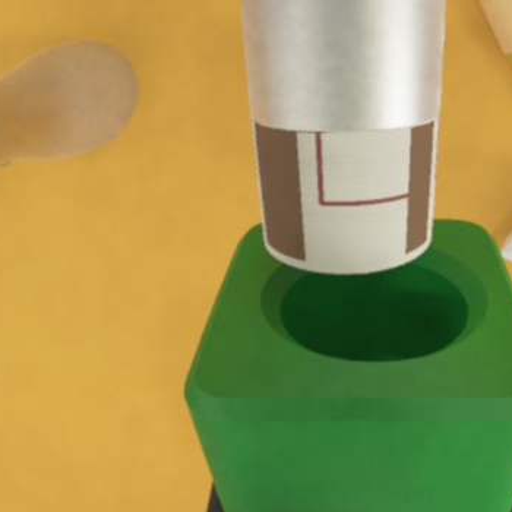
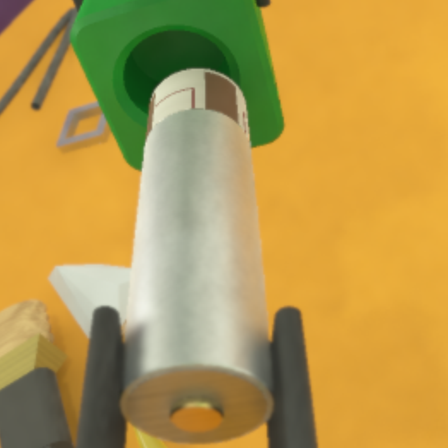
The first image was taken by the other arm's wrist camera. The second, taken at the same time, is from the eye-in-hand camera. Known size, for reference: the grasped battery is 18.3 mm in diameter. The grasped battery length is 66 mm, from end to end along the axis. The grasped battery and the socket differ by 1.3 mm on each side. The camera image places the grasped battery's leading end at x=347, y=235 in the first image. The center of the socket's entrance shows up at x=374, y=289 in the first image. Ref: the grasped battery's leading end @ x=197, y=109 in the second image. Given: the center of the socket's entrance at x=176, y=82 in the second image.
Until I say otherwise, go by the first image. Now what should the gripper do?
Shift the grasped battery 0.003 m to the right and 0.005 m nearer to the camera. Then push it straight in.
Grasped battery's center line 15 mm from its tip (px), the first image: x=345, y=104
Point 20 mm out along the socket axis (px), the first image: x=375, y=107
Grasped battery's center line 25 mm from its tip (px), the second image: x=197, y=191
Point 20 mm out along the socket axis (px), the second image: x=172, y=139
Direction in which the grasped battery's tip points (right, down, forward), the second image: [0.00, -0.77, 0.64]
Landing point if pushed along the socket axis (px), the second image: x=197, y=98
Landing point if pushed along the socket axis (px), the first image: x=348, y=267

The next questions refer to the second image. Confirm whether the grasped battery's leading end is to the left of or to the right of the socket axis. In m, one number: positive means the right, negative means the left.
0.004

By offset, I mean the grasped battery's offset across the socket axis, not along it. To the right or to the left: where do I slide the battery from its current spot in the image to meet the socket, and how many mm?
To the left, 4 mm

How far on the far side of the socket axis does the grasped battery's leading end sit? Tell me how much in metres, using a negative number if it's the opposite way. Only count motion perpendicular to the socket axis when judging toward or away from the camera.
0.004
